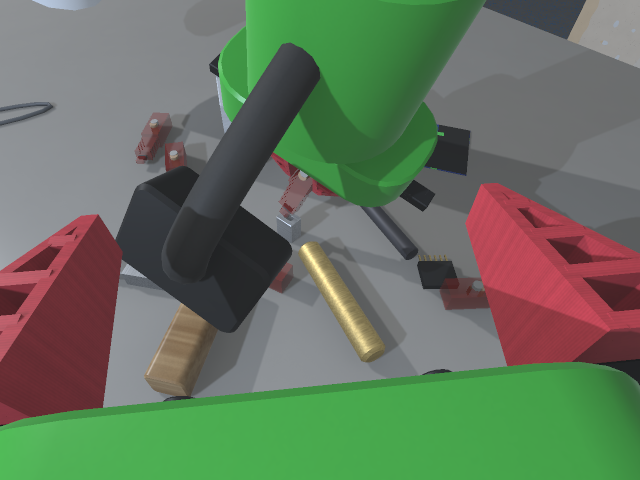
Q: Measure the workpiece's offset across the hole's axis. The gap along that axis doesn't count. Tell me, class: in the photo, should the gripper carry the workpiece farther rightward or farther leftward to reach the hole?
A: It should carry it farther rightward.
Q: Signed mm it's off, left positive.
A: 2.9 mm
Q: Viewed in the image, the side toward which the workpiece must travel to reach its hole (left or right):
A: Right
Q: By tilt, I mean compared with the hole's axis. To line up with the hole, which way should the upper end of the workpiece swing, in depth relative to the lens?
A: Away from the lens
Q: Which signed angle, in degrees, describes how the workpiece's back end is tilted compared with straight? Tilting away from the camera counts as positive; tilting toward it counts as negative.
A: -3°
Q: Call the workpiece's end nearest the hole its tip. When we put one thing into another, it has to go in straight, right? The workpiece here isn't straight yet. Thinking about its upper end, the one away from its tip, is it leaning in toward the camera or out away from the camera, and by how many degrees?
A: In toward the camera, 3 degrees.
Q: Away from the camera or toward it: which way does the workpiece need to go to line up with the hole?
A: toward
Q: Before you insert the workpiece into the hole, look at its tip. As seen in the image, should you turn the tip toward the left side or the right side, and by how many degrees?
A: The right side, 24 degrees
